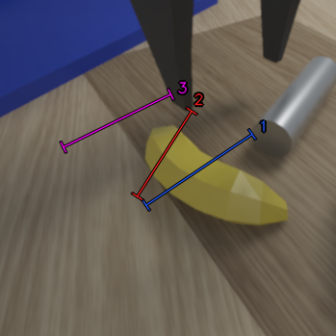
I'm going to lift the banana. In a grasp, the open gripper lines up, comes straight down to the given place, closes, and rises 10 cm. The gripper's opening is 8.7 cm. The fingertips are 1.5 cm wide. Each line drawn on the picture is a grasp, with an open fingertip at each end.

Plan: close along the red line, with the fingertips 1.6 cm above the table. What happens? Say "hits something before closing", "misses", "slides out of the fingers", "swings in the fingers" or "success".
slides out of the fingers
